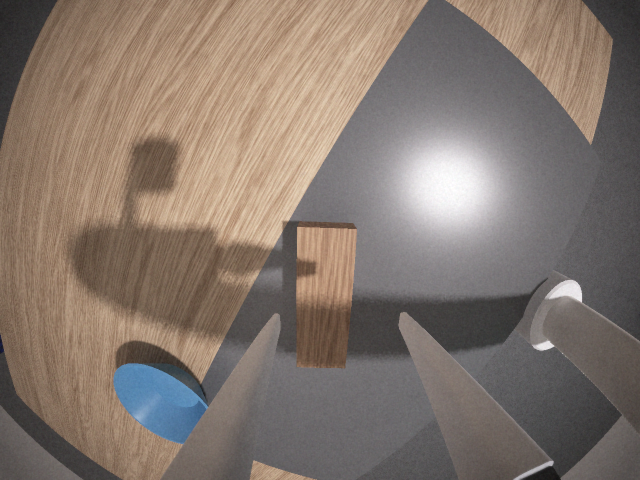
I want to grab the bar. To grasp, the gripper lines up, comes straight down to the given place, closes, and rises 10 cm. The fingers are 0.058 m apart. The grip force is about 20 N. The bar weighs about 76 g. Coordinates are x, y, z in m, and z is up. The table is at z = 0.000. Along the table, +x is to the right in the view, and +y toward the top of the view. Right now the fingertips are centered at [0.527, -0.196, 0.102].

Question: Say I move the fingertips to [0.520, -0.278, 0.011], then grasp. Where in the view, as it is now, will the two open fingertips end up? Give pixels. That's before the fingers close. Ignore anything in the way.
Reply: [291, 349] and [355, 348]

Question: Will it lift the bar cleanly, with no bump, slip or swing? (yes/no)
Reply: yes
